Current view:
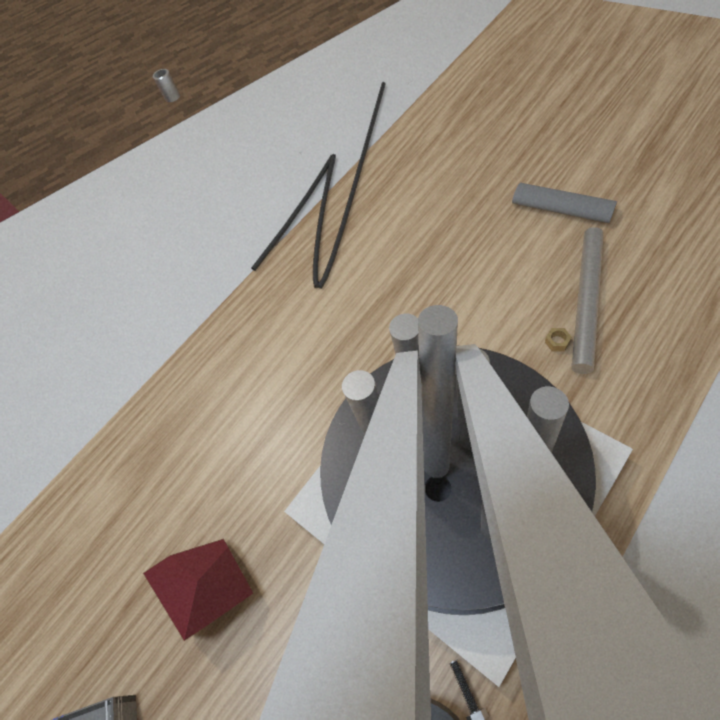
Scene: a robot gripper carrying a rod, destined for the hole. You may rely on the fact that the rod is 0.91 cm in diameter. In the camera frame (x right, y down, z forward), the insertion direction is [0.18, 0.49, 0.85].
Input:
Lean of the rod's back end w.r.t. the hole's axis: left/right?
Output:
right

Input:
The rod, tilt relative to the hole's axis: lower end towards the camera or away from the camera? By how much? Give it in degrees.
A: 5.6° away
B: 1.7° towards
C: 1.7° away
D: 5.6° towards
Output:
D

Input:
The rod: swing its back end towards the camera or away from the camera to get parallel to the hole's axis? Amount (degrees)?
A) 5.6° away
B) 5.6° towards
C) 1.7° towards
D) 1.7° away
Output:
B

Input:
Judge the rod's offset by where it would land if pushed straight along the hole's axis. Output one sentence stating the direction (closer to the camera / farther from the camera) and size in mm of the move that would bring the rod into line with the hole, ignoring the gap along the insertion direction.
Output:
Move it 7 mm closer to the camera.

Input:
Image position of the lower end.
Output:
(436, 465)

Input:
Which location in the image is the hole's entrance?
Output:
(437, 488)

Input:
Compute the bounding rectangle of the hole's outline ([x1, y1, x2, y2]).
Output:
[424, 475, 451, 501]

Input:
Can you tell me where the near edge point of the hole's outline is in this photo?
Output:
(440, 501)

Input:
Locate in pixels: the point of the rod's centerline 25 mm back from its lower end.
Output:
(436, 431)

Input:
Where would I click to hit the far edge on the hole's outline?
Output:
(435, 475)

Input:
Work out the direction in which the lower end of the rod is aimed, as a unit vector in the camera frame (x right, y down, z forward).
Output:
[0.11, 0.59, 0.80]

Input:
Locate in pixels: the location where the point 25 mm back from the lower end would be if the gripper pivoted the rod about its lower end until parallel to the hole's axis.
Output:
(431, 439)

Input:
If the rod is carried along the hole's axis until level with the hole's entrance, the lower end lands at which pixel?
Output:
(436, 468)

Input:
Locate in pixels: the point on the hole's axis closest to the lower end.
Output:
(437, 485)
